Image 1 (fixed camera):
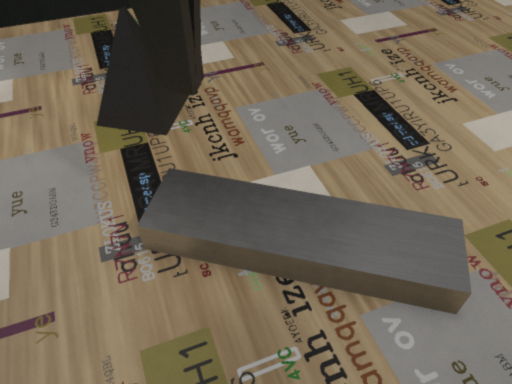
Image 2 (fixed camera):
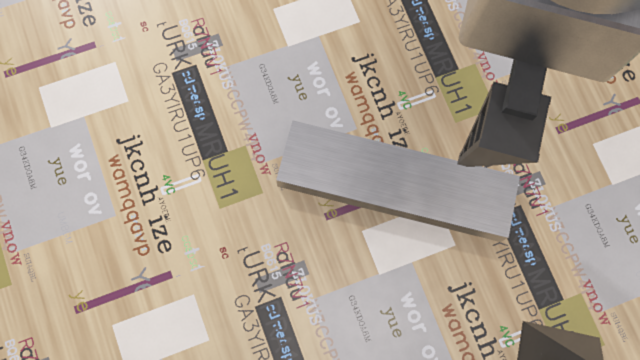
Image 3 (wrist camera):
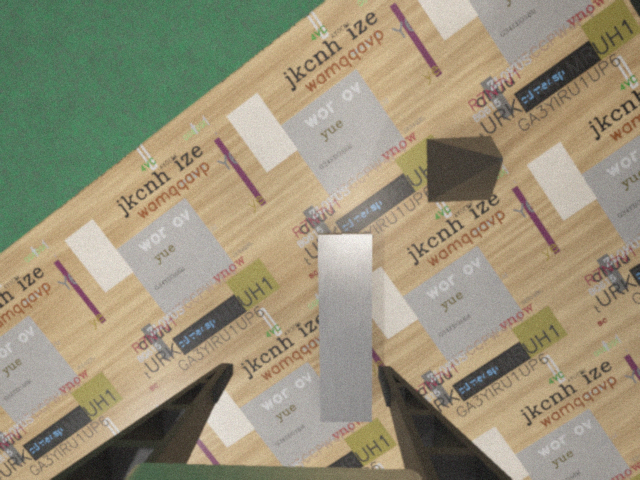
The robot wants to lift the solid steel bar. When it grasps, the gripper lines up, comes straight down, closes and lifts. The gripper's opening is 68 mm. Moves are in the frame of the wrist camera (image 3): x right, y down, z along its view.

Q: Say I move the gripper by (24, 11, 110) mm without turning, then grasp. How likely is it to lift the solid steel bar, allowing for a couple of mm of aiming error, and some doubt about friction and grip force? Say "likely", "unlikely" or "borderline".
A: borderline

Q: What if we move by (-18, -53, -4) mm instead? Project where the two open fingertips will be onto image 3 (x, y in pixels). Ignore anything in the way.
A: (192, 256) and (339, 257)

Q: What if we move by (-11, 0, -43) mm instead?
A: (174, 410) and (365, 414)

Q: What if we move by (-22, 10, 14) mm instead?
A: (197, 378) and (330, 381)

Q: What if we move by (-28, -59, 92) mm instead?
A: (225, 243) and (319, 244)
